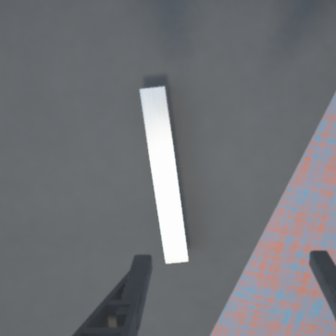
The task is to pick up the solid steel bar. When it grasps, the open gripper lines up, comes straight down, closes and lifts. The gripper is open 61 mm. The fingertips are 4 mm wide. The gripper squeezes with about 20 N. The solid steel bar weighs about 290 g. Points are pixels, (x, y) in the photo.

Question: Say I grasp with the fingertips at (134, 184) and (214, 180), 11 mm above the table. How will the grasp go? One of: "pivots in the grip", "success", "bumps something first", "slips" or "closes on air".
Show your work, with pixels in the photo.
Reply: Way in: clear.
The fingers overlap it by 4 mm from their tips.
Width at the pads: 17 mm
Once gripped, the pads press on it head-on.
Weight: about 290 g
Center of mass: (166, 176), 4 mm horizontally from the middle of where it's gripped
The pads can hold that.
Answer: success
